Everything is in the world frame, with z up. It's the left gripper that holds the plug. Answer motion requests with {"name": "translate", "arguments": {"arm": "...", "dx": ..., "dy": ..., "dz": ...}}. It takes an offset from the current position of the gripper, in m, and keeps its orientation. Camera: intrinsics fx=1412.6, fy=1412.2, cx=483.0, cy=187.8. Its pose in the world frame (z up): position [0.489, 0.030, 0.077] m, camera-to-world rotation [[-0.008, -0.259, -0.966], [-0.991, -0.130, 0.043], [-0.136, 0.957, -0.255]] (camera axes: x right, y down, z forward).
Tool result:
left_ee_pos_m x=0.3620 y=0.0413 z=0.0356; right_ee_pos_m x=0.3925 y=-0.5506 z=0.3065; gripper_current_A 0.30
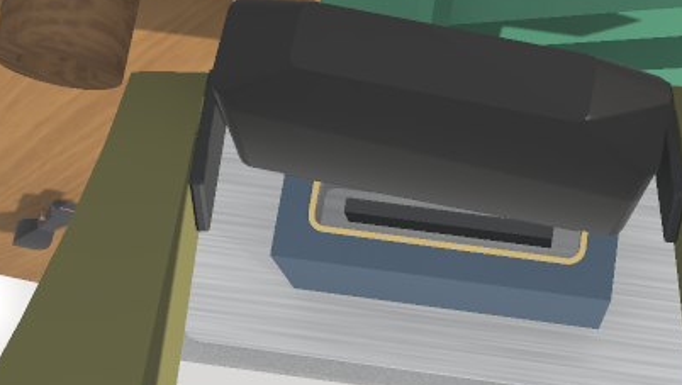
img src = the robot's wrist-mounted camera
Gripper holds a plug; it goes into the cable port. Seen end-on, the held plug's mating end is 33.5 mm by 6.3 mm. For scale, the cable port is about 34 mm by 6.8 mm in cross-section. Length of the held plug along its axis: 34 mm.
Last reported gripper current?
0.30 A

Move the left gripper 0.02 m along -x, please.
{"name": "translate", "arguments": {"arm": "left", "dx": -0.0200, "dy": 0.0000, "dz": 0.0000}}
